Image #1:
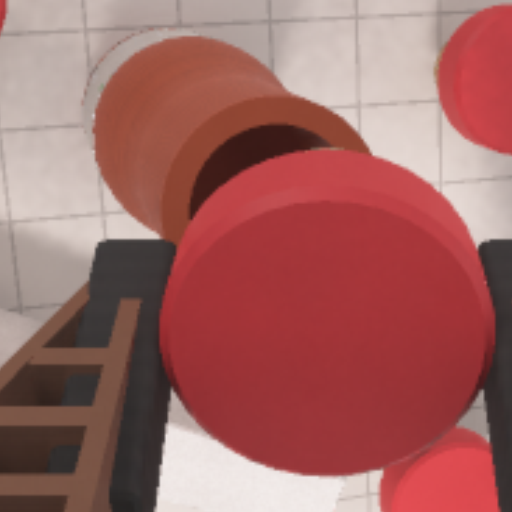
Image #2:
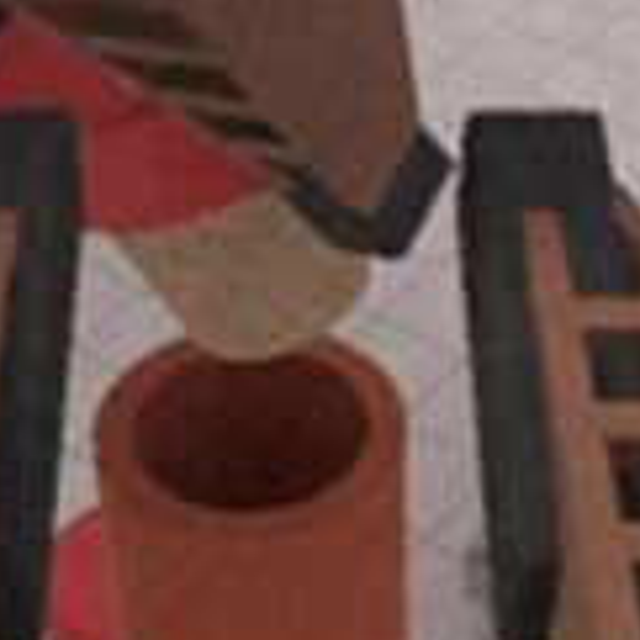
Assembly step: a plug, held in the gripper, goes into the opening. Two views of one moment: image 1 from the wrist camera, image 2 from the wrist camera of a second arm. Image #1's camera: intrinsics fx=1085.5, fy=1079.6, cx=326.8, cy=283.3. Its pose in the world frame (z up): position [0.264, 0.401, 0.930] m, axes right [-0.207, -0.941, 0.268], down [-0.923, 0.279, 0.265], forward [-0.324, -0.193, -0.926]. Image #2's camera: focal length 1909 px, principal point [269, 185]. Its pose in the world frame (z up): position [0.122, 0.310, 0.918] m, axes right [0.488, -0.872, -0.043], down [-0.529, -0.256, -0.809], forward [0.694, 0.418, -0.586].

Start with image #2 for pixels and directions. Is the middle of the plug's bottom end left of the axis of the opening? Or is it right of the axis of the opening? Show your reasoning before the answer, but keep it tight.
Leading end at [279, 292], opening at [249, 425]
Gap along the axis ≈ 15.4 mm
Pushed straight in, it lands at [286, 424]
Its miss has a component of 36.7 px right
Scale that way ≈ 11.03 px/mm
Offset = 36.7 / 11.03 = 3.3 mm
Final answer: Right
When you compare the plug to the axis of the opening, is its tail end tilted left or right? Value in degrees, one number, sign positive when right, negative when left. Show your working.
Leading end at [279, 292]
10 mm back along its center line: [236, 202]
If it were straight, that would be at [274, 198]
The difference has a component of 38.4 px left
At about 12.05 px/mm, that's 38.4 / 12.05 = 3.2 mm
Its tail end leans asin(3.2 / 10) = 19° that way, so its leading end points right
Final answer: -19
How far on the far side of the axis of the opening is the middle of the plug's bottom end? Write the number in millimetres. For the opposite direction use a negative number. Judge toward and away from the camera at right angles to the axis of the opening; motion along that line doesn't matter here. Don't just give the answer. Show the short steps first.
Image #2: leading end at [279, 292], opening at [249, 425]
Image #1: leading end at [327, 217], opening at [275, 209]
Let g be the gap along the axis, d the offset away from image #2's camera, and s the offset to the right in image #2
s ≈ 3.3 mm
In image #2 it looks 11.1 mm out along the axis: 0.73 g + 0.68 d - 0.01 s = 11.1
In image #1 it looks 5.0 mm out along the axis: 0.3 g - 0.95 d + 0.03 s = 5.0
Solving: g = 15.5 mm, d = -0.3 mm
Final answer: -0.3
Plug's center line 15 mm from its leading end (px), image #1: [327, 275]
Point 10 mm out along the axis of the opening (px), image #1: [294, 226]
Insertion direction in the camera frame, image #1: [-0.27, -0.26, 0.93]
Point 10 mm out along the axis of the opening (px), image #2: [243, 341]
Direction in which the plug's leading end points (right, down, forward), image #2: [0.36, 0.78, 0.52]
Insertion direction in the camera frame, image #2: [0.04, 0.81, 0.59]
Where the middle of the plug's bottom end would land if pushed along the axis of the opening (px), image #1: [294, 192]
